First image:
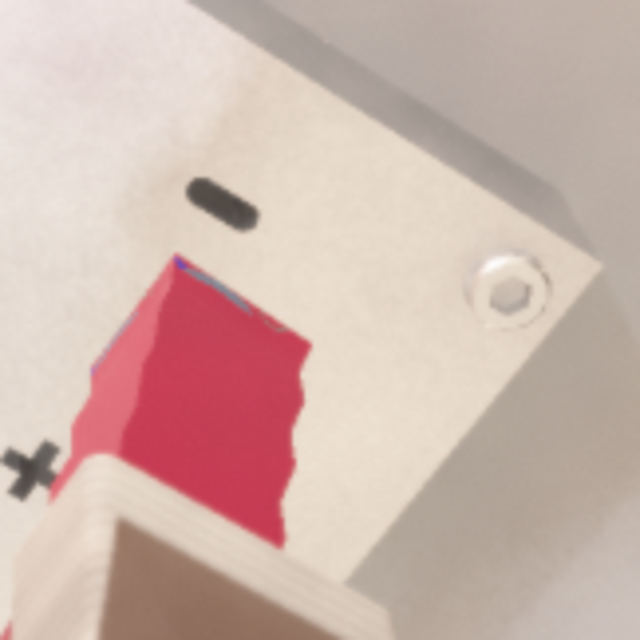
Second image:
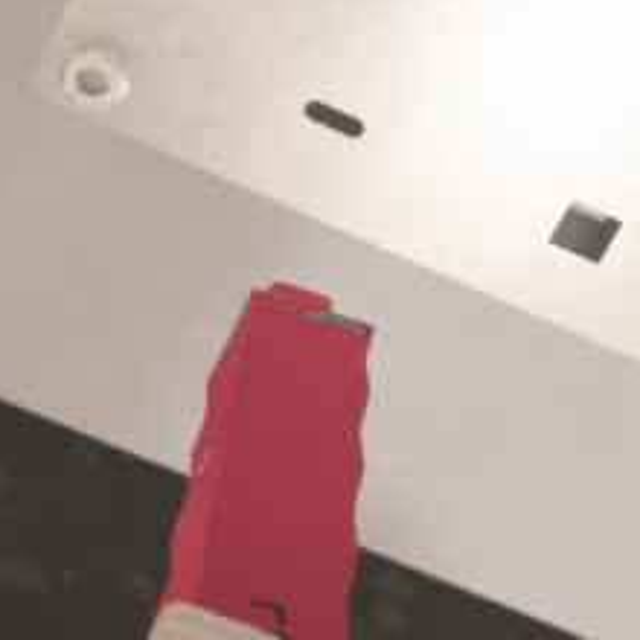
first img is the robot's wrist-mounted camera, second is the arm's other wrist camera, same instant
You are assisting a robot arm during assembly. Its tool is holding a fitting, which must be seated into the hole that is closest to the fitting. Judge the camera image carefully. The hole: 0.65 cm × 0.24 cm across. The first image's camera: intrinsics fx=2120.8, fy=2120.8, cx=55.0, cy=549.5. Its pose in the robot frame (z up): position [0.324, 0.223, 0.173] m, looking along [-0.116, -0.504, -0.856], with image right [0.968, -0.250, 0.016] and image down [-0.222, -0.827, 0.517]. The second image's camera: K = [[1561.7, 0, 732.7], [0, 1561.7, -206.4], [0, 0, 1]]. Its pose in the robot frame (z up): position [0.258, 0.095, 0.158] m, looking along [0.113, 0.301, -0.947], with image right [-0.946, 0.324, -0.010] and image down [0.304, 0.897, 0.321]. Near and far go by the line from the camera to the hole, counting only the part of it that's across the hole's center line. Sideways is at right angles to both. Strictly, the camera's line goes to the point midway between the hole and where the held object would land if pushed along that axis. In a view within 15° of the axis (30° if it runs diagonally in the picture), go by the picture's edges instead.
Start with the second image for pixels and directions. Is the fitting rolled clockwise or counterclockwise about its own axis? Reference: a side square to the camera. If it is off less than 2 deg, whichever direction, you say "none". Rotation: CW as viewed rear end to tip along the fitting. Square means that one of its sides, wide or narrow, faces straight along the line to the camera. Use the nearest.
Clockwise

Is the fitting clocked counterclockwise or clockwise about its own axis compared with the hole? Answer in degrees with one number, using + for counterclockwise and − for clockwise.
0

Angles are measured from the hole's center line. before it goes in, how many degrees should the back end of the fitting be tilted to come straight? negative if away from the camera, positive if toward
-5°

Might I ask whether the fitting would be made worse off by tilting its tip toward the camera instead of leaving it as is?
No

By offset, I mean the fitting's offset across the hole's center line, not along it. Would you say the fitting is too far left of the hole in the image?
No

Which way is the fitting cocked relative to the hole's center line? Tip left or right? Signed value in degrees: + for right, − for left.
-9

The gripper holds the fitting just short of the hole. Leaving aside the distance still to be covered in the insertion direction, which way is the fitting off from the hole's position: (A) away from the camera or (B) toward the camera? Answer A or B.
A

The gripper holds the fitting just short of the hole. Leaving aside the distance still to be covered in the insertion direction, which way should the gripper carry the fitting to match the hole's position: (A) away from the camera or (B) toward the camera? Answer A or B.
B
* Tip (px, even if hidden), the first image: (212, 306)
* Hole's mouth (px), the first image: (222, 204)
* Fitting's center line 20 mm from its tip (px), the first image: (179, 445)
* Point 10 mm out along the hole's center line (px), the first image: (234, 256)
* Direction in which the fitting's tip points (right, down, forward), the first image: [0.16, -0.50, 0.85]
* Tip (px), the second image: (299, 297)
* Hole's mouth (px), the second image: (334, 119)
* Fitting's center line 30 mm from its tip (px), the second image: (259, 564)
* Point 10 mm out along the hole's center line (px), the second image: (307, 173)
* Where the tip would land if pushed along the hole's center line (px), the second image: (367, 142)
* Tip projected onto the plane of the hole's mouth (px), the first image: (186, 169)

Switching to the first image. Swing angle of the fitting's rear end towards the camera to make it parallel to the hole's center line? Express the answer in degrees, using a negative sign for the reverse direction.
-3
